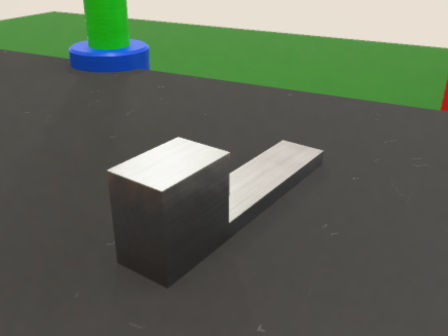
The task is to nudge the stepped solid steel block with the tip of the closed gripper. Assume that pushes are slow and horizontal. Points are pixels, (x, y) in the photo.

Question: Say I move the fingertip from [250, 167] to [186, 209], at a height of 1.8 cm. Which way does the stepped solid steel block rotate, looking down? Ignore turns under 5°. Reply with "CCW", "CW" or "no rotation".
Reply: no rotation

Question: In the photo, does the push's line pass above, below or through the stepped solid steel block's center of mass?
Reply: Through it
